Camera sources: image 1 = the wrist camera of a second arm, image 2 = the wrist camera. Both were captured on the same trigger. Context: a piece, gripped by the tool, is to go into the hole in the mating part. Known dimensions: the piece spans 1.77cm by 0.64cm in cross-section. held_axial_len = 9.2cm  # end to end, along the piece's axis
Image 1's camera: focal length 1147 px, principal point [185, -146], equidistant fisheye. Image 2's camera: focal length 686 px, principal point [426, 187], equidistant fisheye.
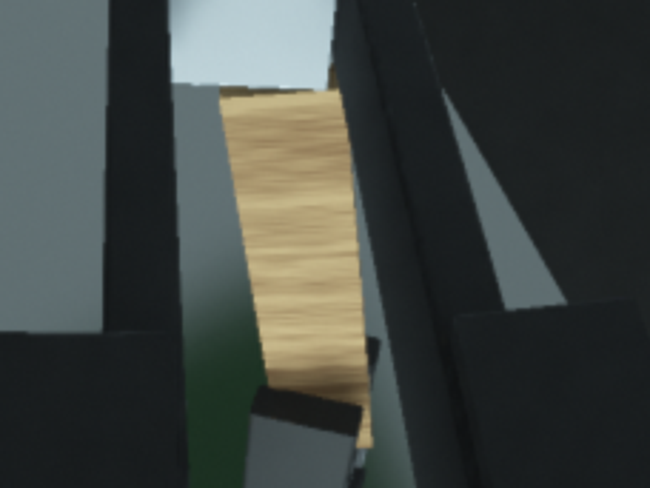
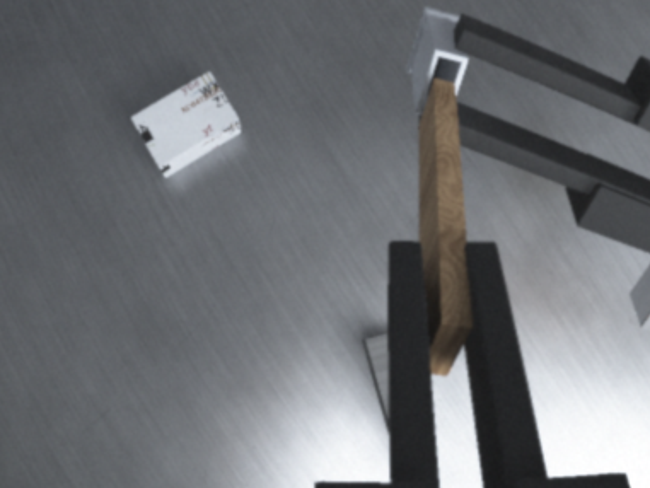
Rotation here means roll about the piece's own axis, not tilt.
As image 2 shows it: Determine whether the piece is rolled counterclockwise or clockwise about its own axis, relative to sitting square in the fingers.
Clockwise
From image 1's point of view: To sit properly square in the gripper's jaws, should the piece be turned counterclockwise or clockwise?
Clockwise
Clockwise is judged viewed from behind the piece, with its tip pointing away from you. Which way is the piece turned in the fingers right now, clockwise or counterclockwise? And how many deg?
12 deg clockwise
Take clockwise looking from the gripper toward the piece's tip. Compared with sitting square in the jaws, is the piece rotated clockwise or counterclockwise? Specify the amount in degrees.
12 deg clockwise
